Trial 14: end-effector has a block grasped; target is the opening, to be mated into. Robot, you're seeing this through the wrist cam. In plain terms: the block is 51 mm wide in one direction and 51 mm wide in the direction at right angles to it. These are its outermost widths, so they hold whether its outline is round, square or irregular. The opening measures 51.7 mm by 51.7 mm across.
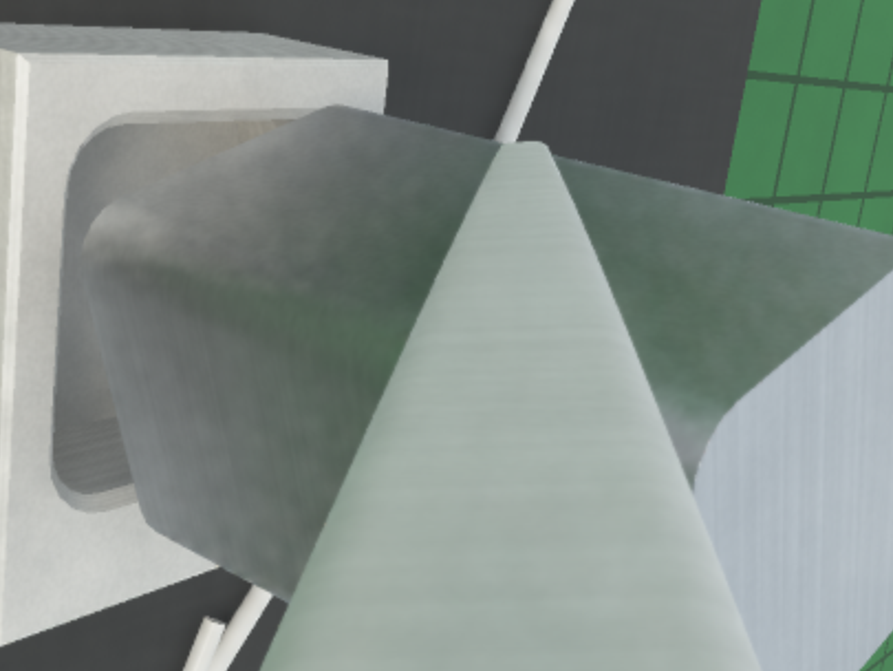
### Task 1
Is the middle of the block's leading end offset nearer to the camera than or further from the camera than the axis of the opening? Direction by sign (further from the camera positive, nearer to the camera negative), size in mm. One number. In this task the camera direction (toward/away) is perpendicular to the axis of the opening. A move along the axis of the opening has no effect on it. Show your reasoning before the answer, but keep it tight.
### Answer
Tip at (260, 317), opening at (218, 302)
Gap along the axis ≈ 8.3 mm
Pushed straight in, it lands at (218, 303)
Its miss has a component of 0.8 px further from the camera
Scale that way ≈ 4.9 px/mm
Offset = 0.8 / 4.9 = 0.2 mm
So: 0.2
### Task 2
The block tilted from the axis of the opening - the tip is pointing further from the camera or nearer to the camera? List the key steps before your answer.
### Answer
If it were straight, the block would be seen about 48° from end-on
It's seen about 45° from end-on
Its tail end leans 48 - 45 = 3° nearer to the camera, so its tip points further from the camera
So: Further
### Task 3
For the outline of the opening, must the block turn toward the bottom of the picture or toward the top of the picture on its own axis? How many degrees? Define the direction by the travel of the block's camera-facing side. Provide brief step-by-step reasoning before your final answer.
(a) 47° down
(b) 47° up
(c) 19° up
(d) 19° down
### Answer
Across its tip, its midline runs from (228, 149) to (288, 467)
Matched to the opening, that would run from (275, 138) to (245, 486)
So it's rolled about 19° toward the bottom of the picture
So: c
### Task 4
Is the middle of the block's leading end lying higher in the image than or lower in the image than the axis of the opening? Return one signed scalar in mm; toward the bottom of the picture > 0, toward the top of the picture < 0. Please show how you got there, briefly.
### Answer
Tip at (260, 317), opening at (218, 302)
Gap along the axis ≈ 8.3 mm
Pushed straight in, it lands at (218, 303)
Its miss has a component of 0.5 px toward the bottom of the picture
Scale that way ≈ 6.97 px/mm
Offset = 0.5 / 6.97 = 0.1 mm
So: 0.1
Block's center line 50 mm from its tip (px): (535, 421)
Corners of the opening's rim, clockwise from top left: (81, 128), (357, 119), (323, 435), (58, 512)
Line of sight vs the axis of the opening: 46°
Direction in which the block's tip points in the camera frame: [-0.78, -0.25, 0.58]
